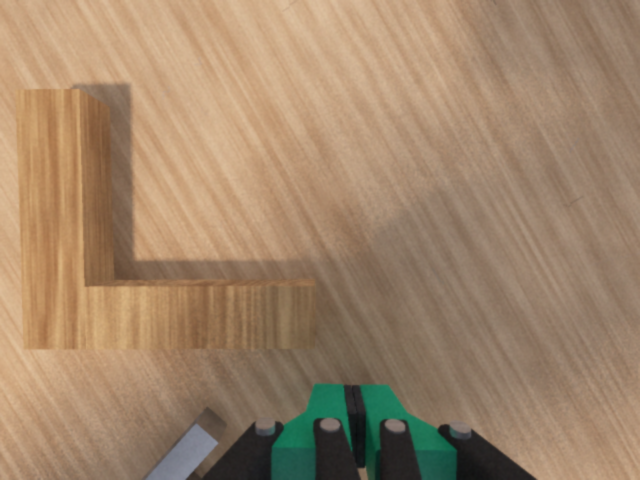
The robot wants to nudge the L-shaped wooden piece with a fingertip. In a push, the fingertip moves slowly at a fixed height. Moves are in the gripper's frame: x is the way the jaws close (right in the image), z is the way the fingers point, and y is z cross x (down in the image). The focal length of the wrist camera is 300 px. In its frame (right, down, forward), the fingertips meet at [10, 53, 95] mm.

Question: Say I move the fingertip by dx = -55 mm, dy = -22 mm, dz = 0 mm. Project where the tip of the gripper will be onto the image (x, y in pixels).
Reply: [177, 337]

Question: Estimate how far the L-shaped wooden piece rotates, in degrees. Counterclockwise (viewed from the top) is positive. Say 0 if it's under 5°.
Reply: 0
